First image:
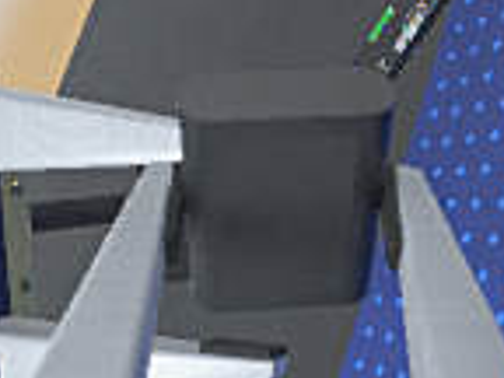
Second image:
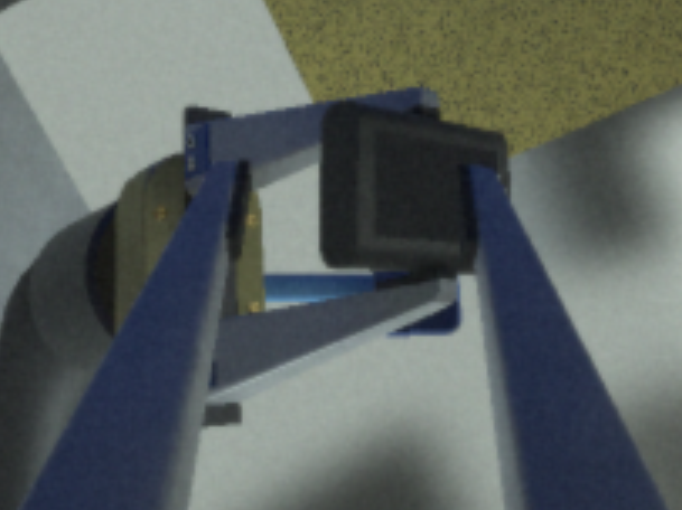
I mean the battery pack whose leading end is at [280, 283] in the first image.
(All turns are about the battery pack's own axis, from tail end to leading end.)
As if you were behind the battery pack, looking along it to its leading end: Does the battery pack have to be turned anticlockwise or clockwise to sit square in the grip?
Clockwise
